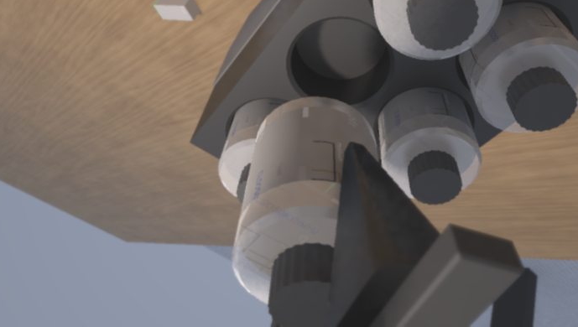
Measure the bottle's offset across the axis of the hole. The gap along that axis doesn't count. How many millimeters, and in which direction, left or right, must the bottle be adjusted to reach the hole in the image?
8.2 mm, right

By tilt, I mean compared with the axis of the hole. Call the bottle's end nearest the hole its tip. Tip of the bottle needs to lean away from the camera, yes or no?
No

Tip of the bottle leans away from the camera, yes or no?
Yes

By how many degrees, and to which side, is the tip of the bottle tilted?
3° to the left

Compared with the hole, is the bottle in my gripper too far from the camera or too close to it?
It's too far from the camera.

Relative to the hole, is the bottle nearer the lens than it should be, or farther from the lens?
Farther
